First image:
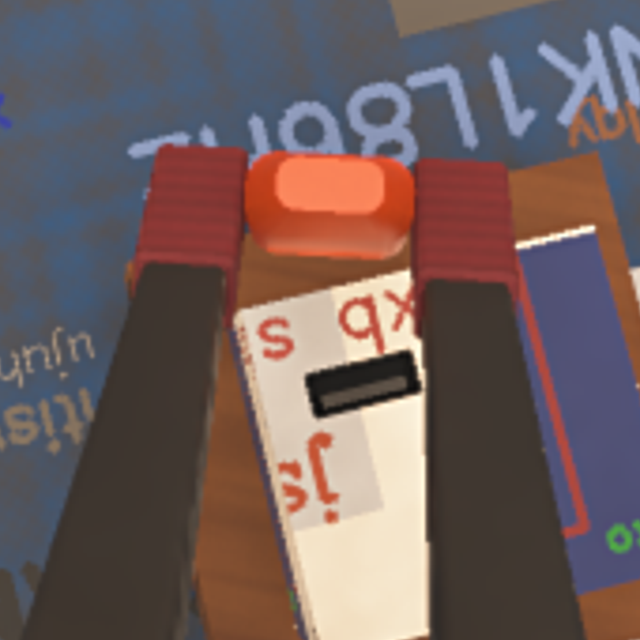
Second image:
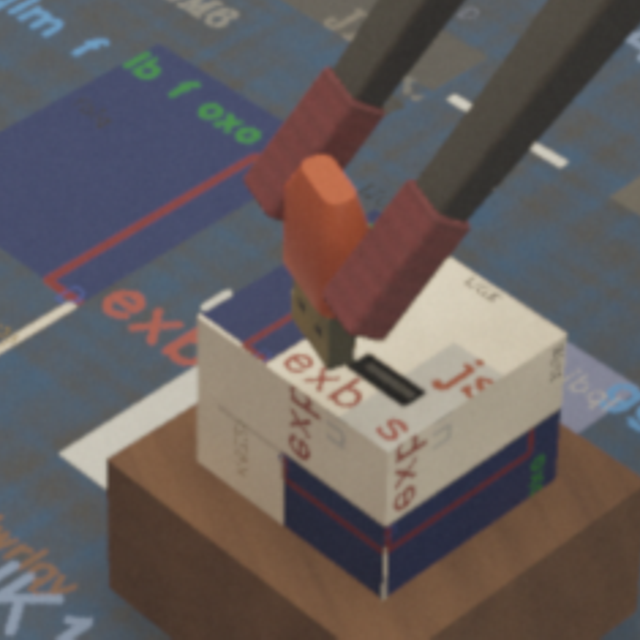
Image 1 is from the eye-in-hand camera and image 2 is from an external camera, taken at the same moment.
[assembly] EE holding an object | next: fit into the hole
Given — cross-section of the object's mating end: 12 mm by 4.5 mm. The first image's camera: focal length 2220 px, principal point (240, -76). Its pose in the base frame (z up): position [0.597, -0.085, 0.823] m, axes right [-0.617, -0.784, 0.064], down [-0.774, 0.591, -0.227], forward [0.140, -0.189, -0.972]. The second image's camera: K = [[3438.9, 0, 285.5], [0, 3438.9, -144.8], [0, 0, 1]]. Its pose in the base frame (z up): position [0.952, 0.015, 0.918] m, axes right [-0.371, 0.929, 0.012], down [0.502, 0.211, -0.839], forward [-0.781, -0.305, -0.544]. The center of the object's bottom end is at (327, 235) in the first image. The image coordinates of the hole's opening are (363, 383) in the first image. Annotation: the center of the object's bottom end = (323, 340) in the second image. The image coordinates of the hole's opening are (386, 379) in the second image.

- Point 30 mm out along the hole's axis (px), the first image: (399, 375)
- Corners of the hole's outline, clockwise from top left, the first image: (302, 374), (412, 347), (424, 393), (313, 420)
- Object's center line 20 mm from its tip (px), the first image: (329, 205)
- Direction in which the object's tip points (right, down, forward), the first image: [0.03, 0.28, 0.96]
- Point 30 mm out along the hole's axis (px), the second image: (392, 222)
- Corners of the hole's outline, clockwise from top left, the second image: (344, 366), (368, 351), (428, 392), (404, 408)
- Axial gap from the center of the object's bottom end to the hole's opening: 18.3 mm
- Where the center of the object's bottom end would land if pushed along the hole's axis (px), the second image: (321, 435)
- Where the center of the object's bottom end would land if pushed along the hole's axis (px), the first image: (311, 250)
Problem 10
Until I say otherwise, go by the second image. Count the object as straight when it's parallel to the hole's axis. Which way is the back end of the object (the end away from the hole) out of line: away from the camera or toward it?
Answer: Toward it
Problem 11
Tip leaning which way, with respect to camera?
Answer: Away from the camera.
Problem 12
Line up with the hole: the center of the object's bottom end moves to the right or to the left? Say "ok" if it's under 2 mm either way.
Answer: Right
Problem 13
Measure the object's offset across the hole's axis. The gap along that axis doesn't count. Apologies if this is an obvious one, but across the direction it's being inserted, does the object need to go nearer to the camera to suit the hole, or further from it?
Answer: further
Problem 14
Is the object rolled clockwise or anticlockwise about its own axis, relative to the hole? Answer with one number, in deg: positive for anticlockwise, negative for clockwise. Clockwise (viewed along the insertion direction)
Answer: -17
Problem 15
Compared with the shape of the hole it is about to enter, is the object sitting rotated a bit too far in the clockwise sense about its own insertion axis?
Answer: Yes
